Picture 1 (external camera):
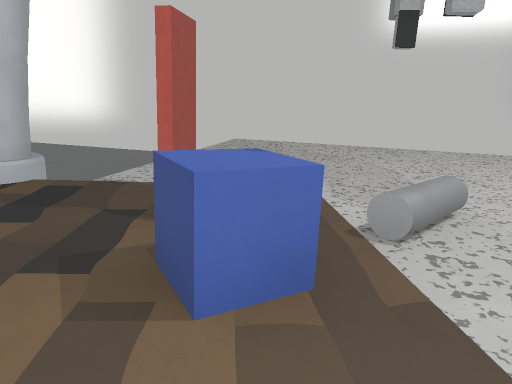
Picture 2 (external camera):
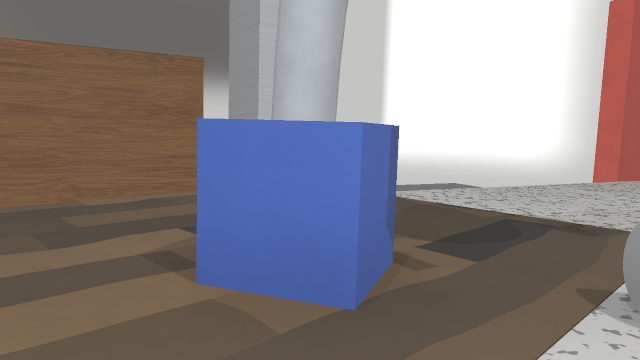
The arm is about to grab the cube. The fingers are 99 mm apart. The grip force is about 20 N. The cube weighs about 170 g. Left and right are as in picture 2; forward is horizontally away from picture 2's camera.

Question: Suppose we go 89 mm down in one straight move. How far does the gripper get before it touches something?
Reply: All the way
